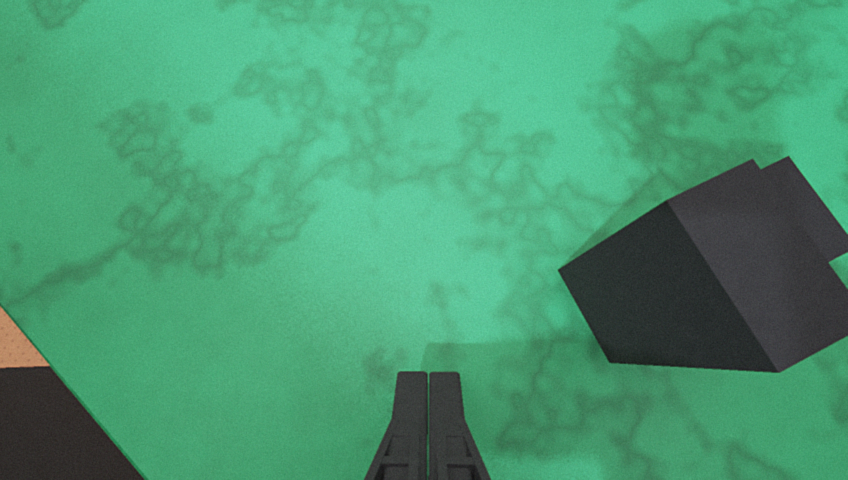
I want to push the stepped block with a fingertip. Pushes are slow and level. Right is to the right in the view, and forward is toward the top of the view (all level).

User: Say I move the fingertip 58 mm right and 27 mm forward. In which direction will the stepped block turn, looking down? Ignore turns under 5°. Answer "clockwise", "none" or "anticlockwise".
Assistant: none

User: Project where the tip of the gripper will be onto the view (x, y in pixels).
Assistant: (613, 302)

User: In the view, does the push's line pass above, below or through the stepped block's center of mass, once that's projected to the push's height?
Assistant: Through it

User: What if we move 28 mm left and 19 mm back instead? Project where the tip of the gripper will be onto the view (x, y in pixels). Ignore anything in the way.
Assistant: (332, 462)

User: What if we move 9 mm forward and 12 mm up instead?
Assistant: (428, 364)

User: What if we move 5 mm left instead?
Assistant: (413, 394)

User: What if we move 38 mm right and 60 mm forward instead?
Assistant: (542, 204)
